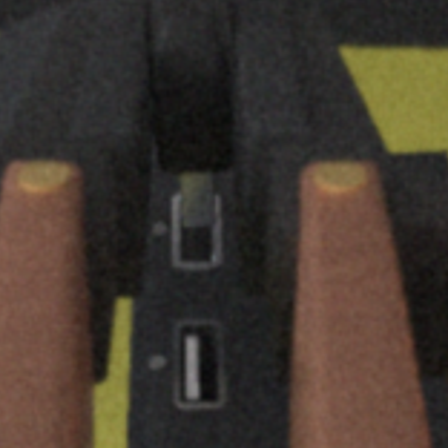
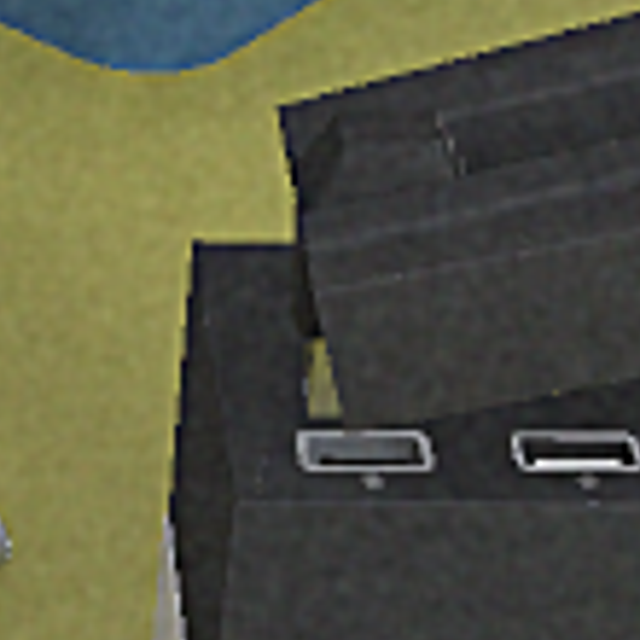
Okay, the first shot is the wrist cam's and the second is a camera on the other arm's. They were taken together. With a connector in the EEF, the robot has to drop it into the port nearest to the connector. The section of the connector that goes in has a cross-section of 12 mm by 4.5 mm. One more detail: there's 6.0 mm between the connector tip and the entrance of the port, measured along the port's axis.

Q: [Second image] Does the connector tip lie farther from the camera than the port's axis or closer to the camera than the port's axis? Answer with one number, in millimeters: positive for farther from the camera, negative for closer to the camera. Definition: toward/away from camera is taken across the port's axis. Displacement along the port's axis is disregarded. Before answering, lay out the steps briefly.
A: The second image: tip at [360, 403], port at [364, 451]
The first image: tip at [199, 197], port at [196, 229]
Let g be the gap along the axis, d the offset away from the second image's camera, and s the offset to the right in the second image
s ≈ -1.1 mm
In the second image it looks 4.9 mm out along the axis: 0.8 g + 0.6 d = 4.9
In the first image it looks 0.5 mm across the axis (right is positive): 0.98 d - 0.21 s = 0.5
Solving: g = 5.9 mm, d = 0.3 mm
Answer: 0.3

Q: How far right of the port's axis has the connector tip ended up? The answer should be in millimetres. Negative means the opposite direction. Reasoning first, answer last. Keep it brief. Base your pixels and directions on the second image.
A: Tip at [360, 403], port at [364, 451]
Gap along the axis ≈ 6.0 mm
Pushed straight in, it lands at [354, 447]
Its miss has a component of 10.5 px left
Scale that way ≈ 9.29 px/mm
Offset = 10.5 / 9.29 = 1.1 mm
Answer: -1.1

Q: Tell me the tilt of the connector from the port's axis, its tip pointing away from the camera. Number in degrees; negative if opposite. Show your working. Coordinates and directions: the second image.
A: If it were straight, the connector would be seen about 54° from end-on
It's seen about 51° from end-on
Its upper end leans 54 - 51 = 3° closer to the camera, so its tip points farther from the camera
Answer: 3
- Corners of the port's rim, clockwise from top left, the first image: [179, 198], [212, 197], [214, 262], [179, 262]
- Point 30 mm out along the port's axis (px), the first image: [194, 75]
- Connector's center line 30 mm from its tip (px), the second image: [385, 166]
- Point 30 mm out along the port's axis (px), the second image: [399, 213]
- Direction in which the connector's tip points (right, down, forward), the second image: [-0.05, 0.70, 0.71]
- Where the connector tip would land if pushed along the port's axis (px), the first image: [200, 224]
